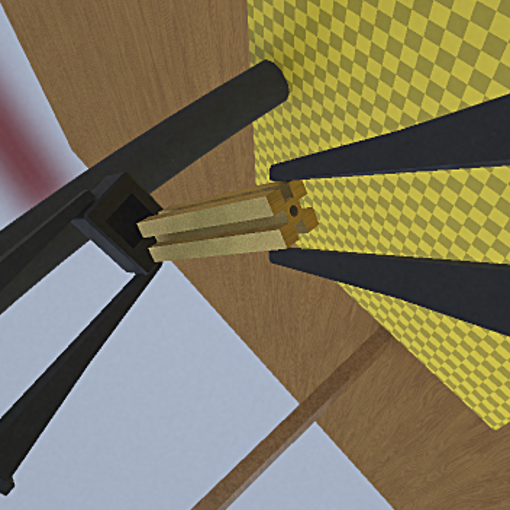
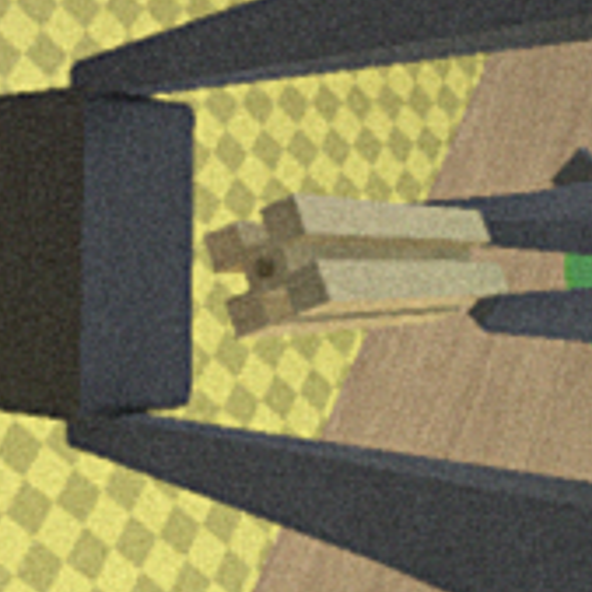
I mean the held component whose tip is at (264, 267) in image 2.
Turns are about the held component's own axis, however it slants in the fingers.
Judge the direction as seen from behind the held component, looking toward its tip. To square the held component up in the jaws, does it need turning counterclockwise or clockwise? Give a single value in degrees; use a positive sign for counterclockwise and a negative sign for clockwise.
-24.3
